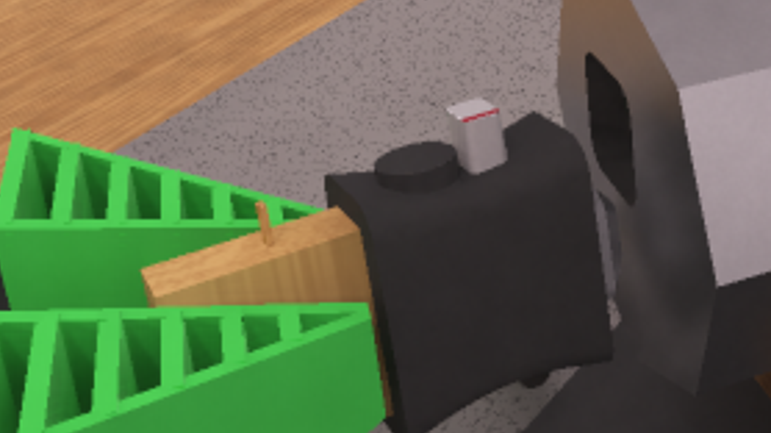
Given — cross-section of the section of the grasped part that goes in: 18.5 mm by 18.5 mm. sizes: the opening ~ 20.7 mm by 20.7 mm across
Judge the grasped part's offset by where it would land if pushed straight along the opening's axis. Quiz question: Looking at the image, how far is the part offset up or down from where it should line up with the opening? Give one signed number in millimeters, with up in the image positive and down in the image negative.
-14.0 mm
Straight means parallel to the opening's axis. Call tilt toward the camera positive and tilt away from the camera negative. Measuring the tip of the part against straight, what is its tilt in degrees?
-7°
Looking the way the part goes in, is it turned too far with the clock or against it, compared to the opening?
Against it
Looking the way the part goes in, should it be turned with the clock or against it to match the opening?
With it
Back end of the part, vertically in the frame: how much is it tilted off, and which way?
4°, down
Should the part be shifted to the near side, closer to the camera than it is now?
Yes
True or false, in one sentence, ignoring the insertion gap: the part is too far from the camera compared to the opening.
True, it is too far from the camera.
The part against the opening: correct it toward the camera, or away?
toward the camera
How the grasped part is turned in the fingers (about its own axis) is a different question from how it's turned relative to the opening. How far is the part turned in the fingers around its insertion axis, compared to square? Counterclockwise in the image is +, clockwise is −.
6°
